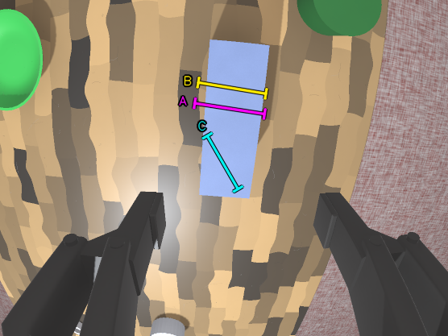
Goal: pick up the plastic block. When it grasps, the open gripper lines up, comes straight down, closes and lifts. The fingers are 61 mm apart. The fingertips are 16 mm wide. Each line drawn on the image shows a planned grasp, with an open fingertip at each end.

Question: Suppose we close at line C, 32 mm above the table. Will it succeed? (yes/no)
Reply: no
